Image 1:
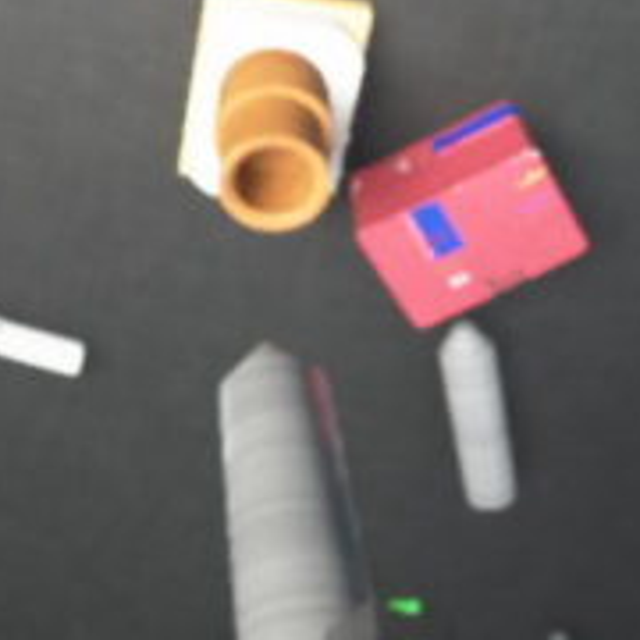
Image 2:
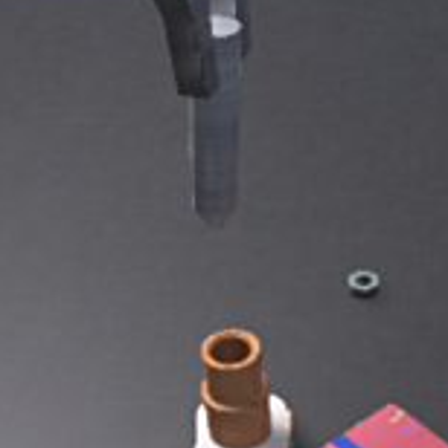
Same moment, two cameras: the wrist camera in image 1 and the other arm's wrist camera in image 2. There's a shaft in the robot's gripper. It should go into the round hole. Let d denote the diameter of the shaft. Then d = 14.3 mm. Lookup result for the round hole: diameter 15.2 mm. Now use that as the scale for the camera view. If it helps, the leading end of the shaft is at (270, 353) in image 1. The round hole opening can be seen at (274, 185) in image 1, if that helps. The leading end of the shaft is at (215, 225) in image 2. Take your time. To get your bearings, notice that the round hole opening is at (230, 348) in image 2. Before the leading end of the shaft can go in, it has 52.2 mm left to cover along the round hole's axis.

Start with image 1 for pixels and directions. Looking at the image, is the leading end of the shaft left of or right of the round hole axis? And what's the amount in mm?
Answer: 1 mm left
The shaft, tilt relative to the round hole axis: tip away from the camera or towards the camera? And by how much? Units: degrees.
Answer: 3° towards
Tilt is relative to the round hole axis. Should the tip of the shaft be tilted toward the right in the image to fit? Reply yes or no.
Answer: yes
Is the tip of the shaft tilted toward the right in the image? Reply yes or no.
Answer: no
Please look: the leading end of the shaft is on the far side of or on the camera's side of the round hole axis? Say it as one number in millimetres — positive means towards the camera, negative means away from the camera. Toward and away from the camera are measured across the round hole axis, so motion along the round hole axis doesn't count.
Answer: 1
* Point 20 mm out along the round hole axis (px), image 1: (274, 241)
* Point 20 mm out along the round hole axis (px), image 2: (225, 304)
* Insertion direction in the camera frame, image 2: [0.03, 0.79, 0.61]
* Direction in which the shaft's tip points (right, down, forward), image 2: [-0.06, 0.76, 0.64]
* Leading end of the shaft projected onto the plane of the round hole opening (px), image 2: (228, 347)
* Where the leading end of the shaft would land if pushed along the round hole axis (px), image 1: (270, 182)
